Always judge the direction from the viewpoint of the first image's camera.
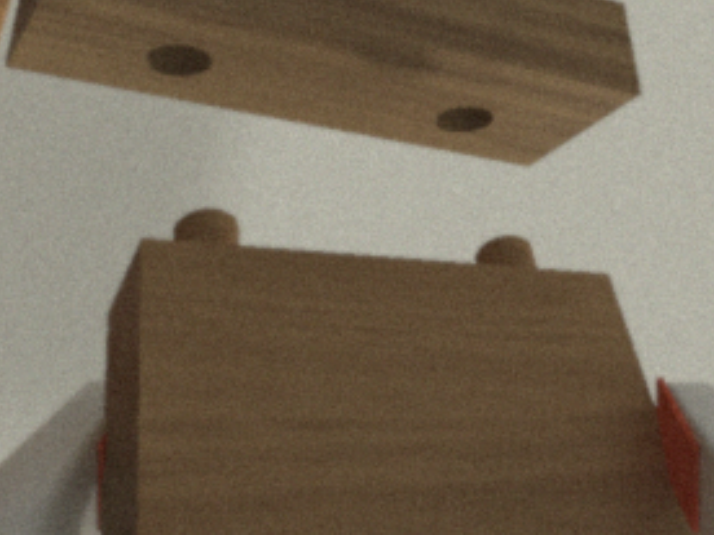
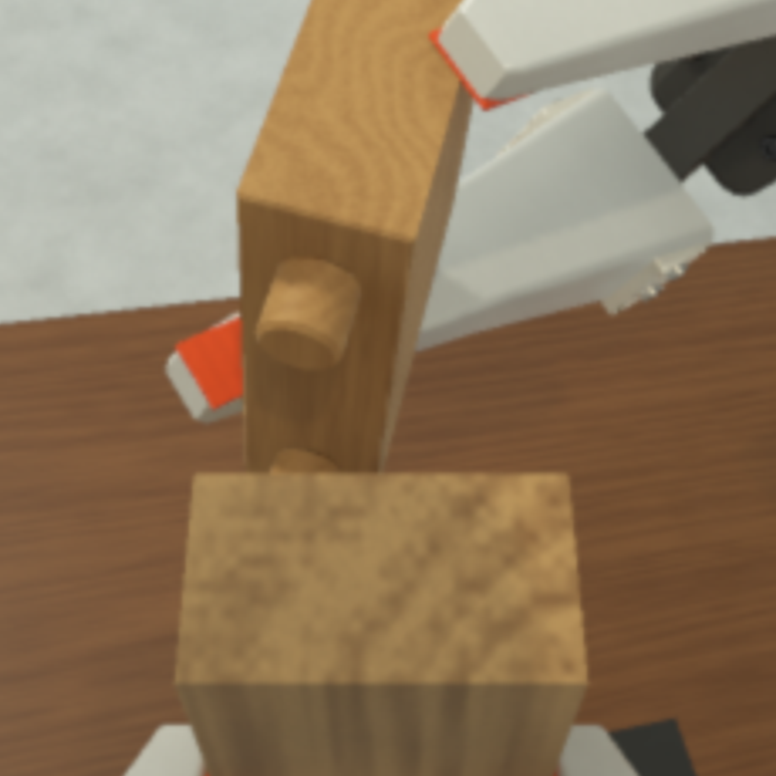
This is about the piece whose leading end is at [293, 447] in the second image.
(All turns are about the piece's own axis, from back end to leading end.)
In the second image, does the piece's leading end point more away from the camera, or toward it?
toward
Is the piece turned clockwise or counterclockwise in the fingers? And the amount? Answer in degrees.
clockwise, 23.3 degrees
